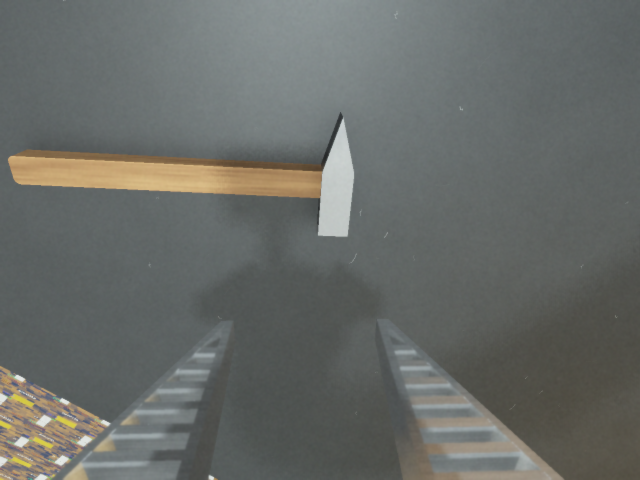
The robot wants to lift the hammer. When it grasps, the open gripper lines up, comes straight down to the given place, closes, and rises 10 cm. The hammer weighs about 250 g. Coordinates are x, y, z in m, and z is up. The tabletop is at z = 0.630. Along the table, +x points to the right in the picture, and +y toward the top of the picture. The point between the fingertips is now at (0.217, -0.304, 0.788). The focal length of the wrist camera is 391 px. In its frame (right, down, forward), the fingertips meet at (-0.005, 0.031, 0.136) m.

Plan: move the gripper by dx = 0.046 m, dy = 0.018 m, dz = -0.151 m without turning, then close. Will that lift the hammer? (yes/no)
no

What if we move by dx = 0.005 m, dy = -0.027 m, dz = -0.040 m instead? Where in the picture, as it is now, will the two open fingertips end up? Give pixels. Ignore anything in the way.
(264, 318) and (368, 317)

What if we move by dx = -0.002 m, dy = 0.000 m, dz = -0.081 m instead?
(254, 227) and (346, 227)

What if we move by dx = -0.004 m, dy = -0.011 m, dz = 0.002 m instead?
(226, 359) and (364, 357)

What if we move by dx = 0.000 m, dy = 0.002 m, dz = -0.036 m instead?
(247, 271) and (362, 270)
